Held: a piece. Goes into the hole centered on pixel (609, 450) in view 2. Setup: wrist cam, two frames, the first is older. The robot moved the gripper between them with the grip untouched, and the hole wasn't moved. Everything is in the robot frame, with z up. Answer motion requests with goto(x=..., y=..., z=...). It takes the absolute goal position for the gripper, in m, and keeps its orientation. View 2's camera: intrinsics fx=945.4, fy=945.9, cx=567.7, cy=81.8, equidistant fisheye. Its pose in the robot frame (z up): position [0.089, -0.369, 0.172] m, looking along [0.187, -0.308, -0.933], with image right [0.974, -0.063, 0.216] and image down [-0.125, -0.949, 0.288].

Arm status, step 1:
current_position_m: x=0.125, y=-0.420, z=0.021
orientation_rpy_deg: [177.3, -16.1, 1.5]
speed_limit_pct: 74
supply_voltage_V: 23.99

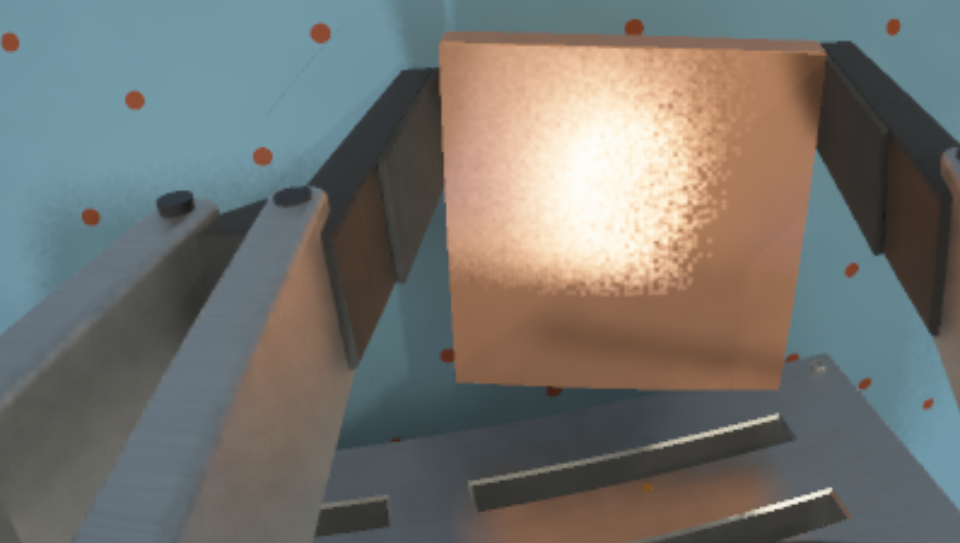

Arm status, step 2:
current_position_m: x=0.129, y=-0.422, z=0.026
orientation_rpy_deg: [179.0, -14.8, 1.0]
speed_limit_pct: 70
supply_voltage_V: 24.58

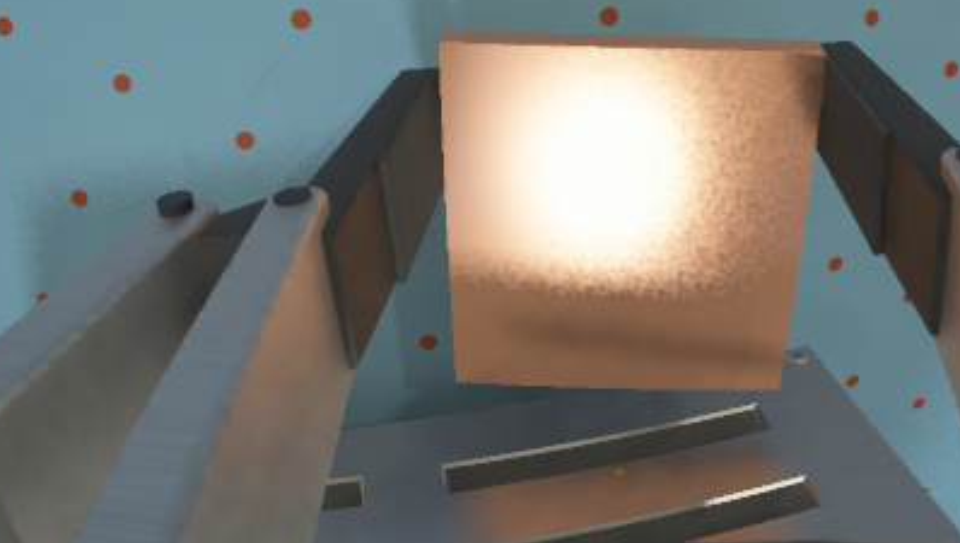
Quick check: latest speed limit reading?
70%
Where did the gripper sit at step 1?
x=0.125, y=-0.420, z=0.021
